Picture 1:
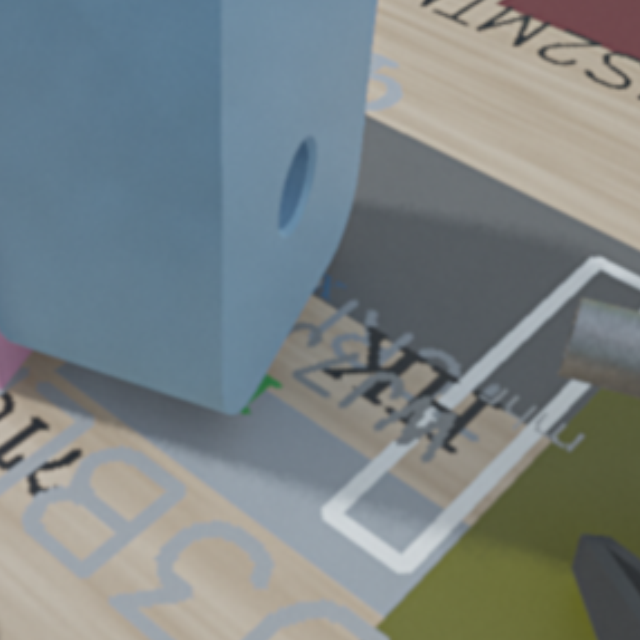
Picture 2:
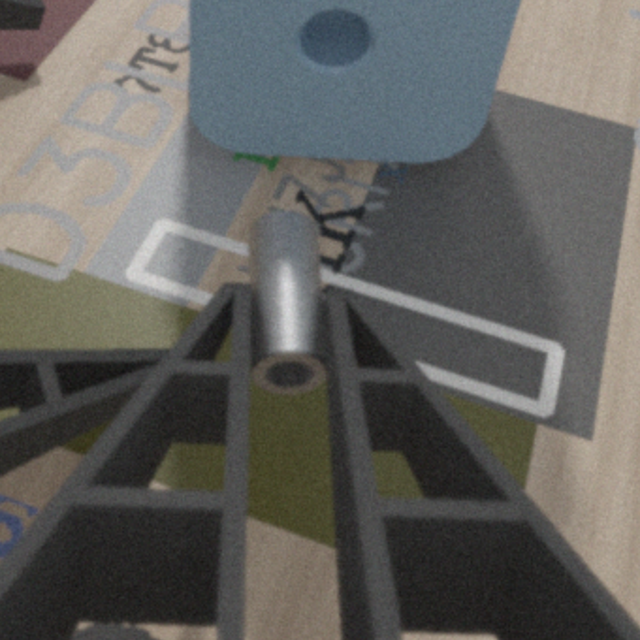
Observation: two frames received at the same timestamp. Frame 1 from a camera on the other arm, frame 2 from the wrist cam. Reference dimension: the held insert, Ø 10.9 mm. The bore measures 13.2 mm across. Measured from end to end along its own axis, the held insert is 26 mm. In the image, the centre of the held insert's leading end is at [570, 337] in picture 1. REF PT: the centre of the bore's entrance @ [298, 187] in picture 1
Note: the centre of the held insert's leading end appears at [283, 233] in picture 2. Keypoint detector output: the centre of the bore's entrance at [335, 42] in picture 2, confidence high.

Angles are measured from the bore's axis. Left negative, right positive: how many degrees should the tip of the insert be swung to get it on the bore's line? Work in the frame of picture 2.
2.4°
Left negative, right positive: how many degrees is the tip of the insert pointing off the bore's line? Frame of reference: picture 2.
-2.4°
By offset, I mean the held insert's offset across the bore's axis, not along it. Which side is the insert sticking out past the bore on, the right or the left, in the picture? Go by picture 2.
left
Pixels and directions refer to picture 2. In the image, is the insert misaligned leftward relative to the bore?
Yes
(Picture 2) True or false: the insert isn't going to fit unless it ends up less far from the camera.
True
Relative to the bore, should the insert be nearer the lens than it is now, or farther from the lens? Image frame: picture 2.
Nearer
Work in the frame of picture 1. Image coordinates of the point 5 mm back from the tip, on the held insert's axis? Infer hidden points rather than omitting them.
[607, 347]
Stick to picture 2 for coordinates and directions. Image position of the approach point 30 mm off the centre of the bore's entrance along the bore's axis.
[340, 155]
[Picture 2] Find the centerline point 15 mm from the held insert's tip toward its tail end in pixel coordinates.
[286, 310]
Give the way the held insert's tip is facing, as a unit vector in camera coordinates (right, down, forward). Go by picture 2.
[-0.04, -0.73, 0.69]
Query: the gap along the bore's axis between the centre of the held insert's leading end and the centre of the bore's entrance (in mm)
43
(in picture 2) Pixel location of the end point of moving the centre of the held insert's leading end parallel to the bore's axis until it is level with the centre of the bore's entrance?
[284, 61]
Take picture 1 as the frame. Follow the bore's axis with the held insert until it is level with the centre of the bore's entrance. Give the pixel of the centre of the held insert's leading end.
[273, 251]
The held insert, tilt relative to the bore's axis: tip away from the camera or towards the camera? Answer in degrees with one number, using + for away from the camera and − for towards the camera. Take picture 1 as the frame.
-1.8
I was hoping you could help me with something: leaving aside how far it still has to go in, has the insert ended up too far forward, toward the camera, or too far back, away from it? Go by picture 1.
forward
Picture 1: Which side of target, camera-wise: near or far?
Near.
